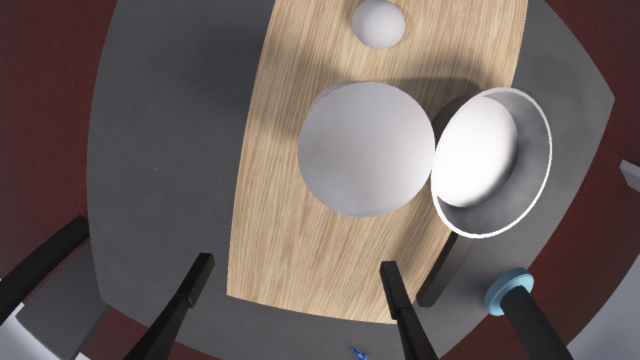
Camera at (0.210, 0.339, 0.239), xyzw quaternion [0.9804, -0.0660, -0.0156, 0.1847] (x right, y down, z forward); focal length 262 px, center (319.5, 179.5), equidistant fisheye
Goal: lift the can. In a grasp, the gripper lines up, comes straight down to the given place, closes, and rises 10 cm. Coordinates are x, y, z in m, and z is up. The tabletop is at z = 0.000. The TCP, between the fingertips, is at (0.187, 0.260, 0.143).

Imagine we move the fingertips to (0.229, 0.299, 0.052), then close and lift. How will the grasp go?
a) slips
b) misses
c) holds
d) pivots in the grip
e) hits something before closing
c

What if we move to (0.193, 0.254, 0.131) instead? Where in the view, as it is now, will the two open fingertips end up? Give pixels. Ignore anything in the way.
(236, 254) and (387, 259)

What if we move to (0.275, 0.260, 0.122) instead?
(387, 219) and (506, 216)

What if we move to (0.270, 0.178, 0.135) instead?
(382, 332) and (482, 318)

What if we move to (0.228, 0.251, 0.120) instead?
(301, 242) and (439, 241)
